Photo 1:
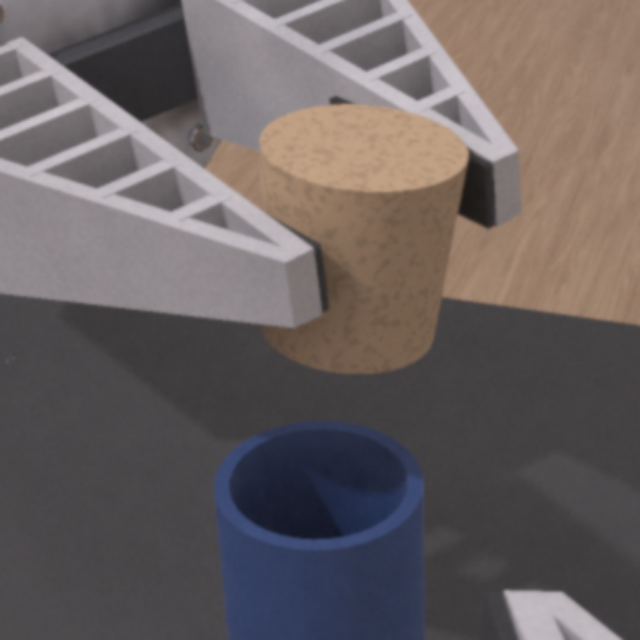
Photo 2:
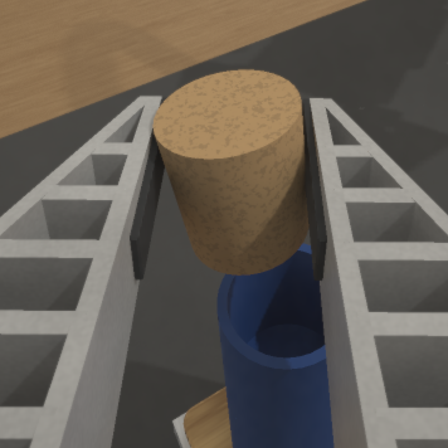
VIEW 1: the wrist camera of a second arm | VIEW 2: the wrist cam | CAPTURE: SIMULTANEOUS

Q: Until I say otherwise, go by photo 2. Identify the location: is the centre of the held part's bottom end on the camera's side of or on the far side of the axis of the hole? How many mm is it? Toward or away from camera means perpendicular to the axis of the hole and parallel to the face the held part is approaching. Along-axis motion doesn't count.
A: 0.4 mm to the camera's side
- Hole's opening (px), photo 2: [285, 298]
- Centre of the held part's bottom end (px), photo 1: [346, 326]
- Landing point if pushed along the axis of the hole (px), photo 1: [351, 461]
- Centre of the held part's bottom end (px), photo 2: [249, 224]
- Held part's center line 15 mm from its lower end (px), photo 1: [355, 231]
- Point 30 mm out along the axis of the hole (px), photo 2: [282, 195]
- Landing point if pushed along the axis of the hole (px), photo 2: [255, 302]
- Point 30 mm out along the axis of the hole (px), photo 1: [308, 303]
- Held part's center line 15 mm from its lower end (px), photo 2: [237, 164]

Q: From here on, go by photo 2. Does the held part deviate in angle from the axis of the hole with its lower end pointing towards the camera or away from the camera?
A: Towards
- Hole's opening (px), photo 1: [317, 481]

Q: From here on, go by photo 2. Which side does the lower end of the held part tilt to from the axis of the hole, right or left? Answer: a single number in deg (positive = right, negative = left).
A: +6

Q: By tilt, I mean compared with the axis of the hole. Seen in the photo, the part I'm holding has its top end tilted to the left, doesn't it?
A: Yes
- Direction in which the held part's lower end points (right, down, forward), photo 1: [-0.01, 0.86, 0.50]
